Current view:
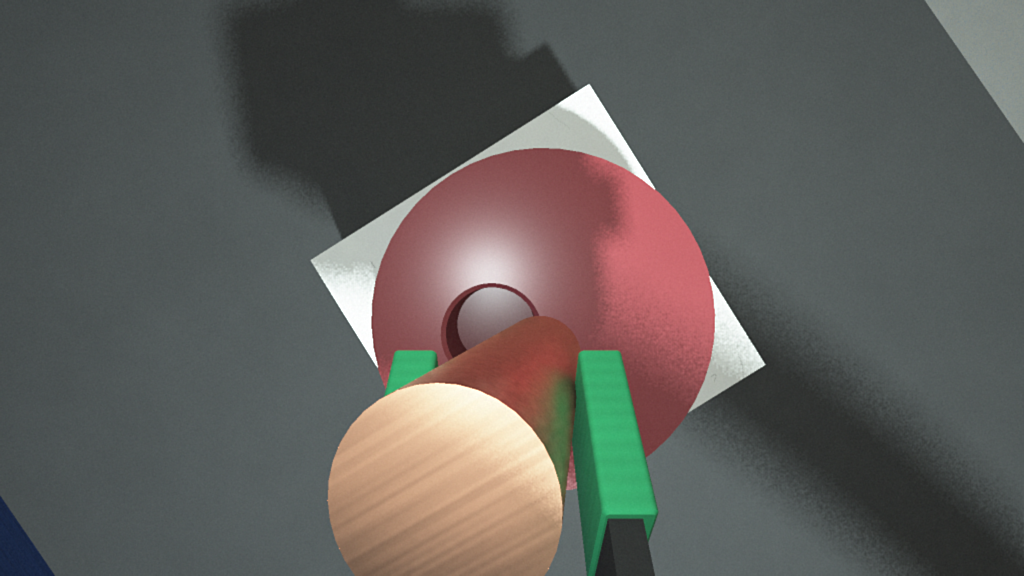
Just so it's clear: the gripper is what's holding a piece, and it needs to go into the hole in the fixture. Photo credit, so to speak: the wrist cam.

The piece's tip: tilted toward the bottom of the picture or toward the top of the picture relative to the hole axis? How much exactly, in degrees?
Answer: Down, 0.1°
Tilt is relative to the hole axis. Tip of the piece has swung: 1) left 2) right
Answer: 2
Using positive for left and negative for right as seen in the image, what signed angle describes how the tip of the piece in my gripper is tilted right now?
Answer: -8.3°
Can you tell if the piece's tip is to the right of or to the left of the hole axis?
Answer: Right
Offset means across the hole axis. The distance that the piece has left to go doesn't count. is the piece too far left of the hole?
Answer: no
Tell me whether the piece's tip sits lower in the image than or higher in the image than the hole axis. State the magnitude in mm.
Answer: Lower, 5.0 mm
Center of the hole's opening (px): (491, 334)
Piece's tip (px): (540, 356)
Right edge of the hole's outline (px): (538, 334)
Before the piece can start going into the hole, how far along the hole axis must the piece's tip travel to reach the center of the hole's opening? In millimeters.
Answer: Can't tell exactly from nearly end-on: roughly 7 to 24 mm. A look from the side would help.
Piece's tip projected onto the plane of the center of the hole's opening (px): (538, 350)
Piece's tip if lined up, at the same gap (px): (489, 338)
